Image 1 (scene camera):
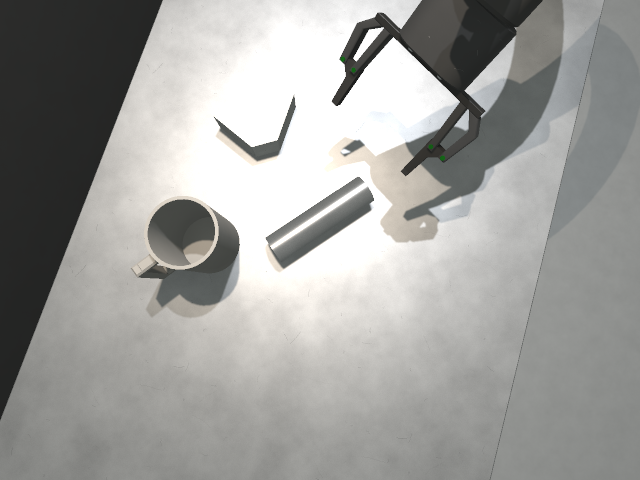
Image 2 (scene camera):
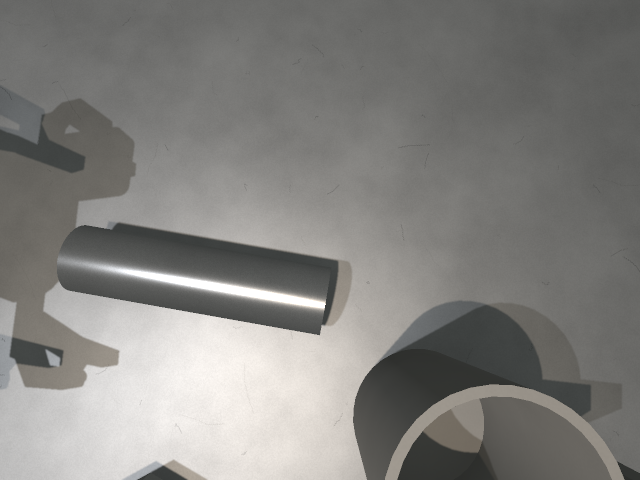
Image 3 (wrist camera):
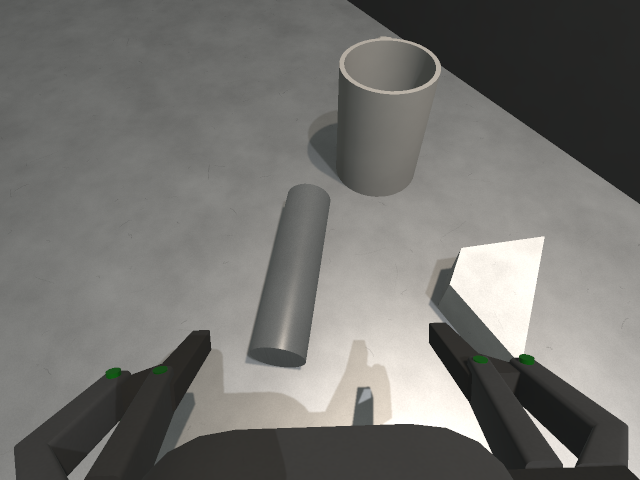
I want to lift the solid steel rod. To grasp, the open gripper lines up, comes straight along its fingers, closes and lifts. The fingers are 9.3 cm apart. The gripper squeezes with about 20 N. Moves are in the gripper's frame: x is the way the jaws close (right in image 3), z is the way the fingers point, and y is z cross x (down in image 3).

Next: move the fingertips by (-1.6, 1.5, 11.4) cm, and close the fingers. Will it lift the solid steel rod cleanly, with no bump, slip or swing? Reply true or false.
false

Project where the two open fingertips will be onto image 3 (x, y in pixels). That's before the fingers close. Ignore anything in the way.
(231, 293) and (360, 289)

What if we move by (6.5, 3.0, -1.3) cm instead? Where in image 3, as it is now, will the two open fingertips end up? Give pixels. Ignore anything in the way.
(368, 419) and (596, 411)

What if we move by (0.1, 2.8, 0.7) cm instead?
(222, 393) and (426, 386)
